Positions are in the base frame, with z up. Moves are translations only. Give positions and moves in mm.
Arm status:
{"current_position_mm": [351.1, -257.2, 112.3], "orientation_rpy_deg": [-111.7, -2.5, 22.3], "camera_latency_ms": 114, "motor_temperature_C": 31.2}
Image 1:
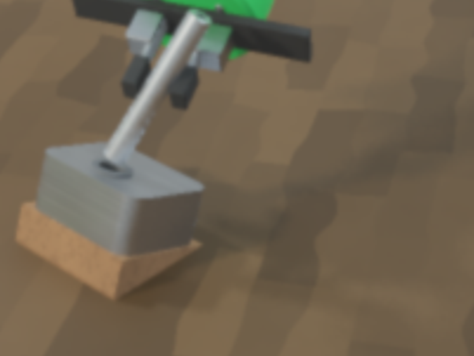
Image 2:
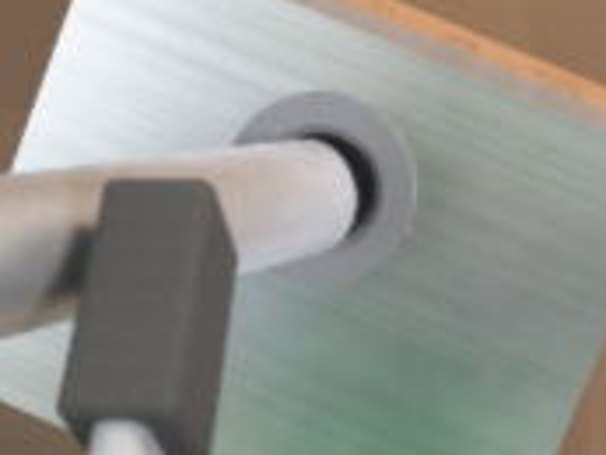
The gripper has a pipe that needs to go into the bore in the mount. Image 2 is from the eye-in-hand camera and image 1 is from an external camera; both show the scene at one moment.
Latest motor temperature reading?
31.2 C
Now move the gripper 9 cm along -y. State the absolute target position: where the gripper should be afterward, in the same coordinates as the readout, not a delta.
[351.1, -347.2, 112.3]
